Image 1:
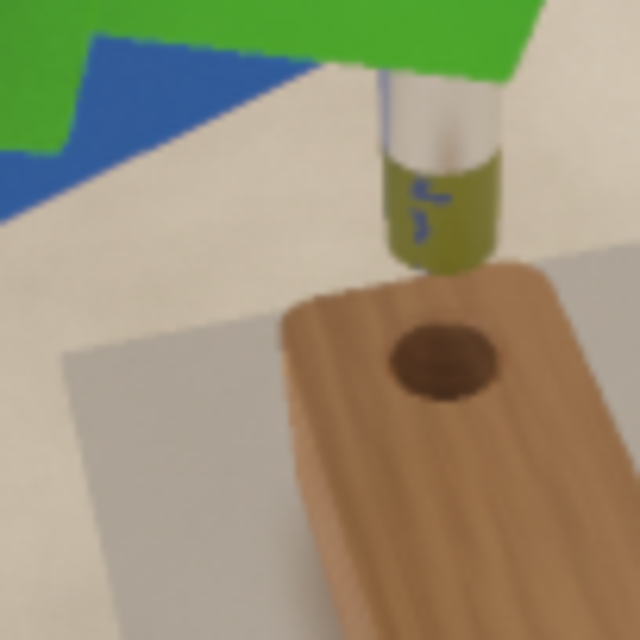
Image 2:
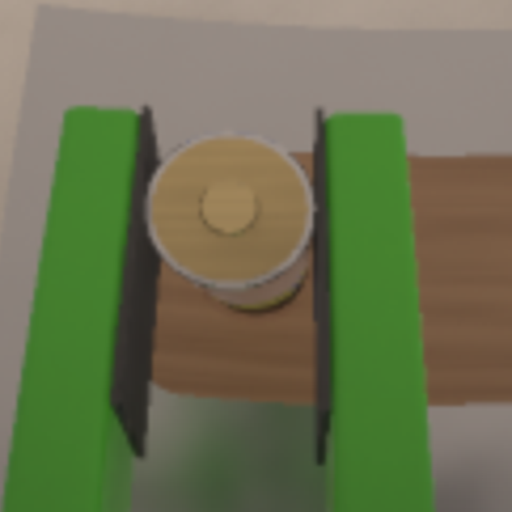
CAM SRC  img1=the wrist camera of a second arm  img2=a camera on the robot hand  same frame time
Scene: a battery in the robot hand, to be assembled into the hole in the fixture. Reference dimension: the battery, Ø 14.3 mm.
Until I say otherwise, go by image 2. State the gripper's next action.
It's lined up and straight, so guide it straight in.
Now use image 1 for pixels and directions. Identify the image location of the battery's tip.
(442, 238)
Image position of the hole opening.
(444, 353)
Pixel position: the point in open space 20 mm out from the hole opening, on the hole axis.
(442, 241)
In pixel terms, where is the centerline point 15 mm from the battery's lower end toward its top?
(441, 142)
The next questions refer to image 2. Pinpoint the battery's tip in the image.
(250, 255)
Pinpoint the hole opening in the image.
(255, 266)
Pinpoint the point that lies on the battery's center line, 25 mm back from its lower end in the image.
(242, 237)
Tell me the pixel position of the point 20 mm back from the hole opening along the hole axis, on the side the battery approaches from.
(250, 255)
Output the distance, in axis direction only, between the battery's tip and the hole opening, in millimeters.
20.5 mm
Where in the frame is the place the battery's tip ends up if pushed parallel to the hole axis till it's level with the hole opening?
(255, 266)
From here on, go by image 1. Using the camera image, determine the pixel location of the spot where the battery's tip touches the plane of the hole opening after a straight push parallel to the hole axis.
(444, 353)
